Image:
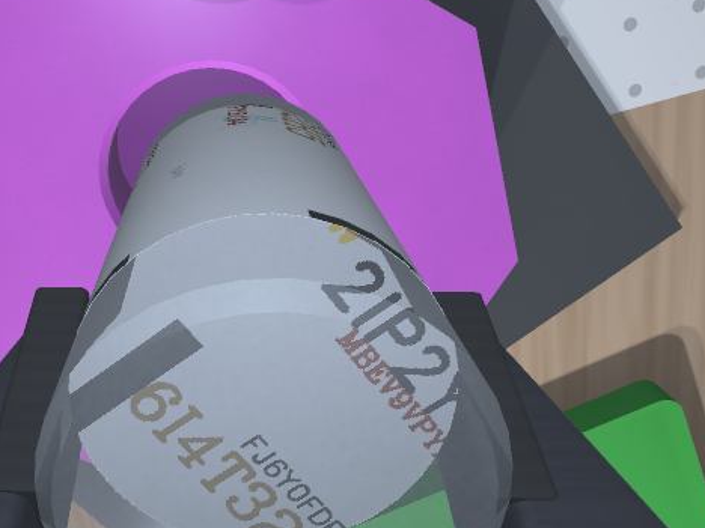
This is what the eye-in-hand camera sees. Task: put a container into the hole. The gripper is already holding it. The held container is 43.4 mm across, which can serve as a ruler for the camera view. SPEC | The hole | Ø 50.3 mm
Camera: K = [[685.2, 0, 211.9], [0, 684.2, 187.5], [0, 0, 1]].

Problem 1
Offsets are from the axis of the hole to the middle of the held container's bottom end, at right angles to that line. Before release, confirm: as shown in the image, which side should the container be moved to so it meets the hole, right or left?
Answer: Left
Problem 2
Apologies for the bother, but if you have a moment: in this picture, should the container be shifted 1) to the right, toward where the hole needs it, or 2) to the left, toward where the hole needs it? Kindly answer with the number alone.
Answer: 2
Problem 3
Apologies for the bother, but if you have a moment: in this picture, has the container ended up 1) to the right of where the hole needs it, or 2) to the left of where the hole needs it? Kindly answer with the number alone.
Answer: 1
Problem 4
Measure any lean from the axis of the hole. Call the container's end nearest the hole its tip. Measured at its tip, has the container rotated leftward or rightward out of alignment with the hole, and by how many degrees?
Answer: Rightward, 3.2°
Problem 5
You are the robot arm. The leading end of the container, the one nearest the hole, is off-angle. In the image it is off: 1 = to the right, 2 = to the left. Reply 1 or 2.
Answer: 1
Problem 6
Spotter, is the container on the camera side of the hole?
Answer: Yes
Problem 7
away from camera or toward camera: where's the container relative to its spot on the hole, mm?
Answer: toward camera, 1.9 mm
